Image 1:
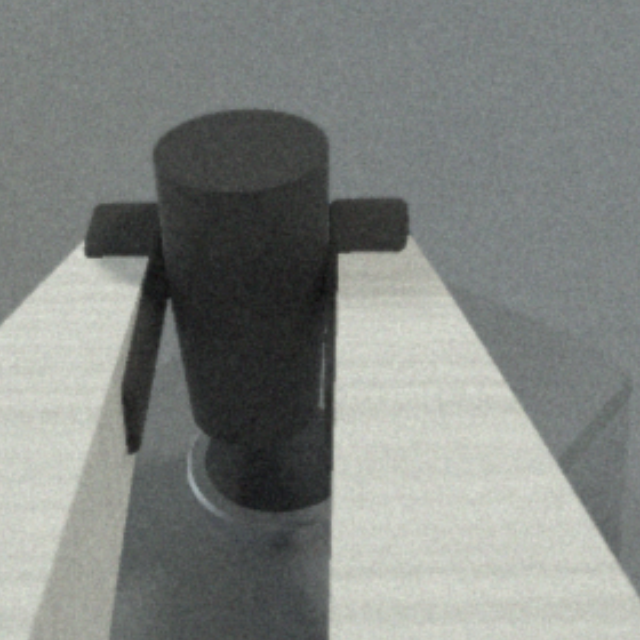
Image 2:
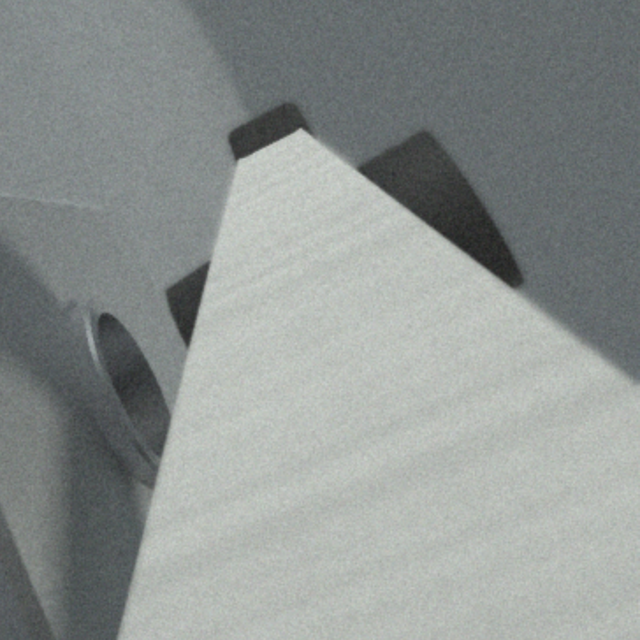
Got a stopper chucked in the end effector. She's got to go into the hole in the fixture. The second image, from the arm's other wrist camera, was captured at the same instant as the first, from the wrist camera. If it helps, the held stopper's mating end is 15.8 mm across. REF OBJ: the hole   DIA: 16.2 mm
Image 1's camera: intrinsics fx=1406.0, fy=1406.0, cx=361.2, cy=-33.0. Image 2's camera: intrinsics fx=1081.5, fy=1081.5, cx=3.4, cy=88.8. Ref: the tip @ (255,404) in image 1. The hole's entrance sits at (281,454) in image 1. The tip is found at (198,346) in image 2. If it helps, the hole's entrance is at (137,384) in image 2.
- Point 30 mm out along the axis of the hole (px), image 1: (269,215)
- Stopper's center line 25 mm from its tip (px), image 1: (243,189)
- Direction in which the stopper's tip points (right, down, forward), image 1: [0.02, 0.94, 0.35]
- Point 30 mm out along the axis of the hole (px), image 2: (408,259)
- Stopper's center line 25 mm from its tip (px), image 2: (428,227)
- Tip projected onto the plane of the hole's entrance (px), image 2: (127,380)
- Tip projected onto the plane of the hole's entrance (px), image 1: (259,465)

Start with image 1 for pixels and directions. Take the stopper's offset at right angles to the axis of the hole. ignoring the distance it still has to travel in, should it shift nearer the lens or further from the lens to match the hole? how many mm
further from the lens, 1.3 mm

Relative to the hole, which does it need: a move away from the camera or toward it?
away

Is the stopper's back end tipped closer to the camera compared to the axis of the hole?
No

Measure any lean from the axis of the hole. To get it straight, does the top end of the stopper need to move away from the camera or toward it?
Toward

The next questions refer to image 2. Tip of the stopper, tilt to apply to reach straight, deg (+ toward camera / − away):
-3°

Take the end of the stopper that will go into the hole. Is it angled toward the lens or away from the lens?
Toward the lens

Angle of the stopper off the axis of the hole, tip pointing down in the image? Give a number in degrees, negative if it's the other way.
2

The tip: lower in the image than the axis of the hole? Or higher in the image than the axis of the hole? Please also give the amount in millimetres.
Higher, 0.8 mm
